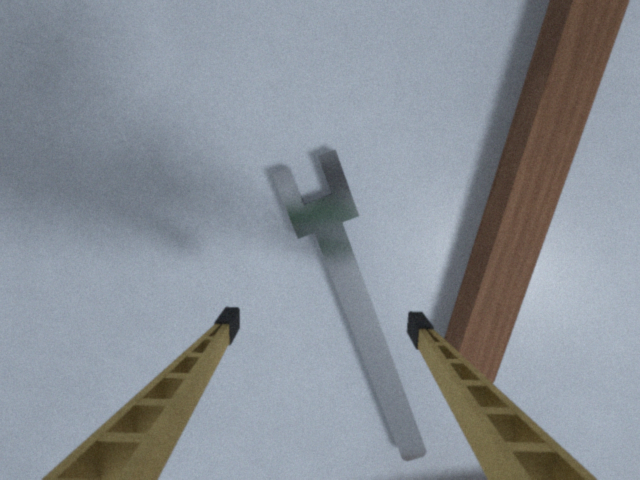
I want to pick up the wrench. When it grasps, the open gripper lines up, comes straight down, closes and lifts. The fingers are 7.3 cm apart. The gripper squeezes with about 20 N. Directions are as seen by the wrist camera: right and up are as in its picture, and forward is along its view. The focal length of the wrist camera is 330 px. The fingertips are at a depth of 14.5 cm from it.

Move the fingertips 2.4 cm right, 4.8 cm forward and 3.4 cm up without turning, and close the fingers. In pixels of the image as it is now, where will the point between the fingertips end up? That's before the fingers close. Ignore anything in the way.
(363, 241)

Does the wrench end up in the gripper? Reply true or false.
false
